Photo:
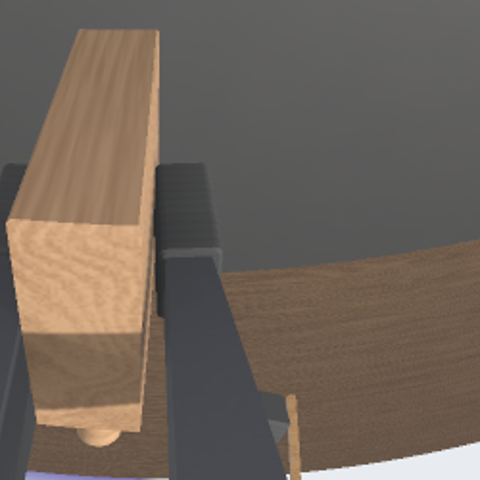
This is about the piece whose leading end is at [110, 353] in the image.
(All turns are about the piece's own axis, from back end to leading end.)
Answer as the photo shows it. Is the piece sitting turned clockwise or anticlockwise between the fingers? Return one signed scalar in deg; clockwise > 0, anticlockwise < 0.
4
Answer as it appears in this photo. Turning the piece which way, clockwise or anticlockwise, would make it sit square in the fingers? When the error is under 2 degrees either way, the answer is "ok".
anticlockwise
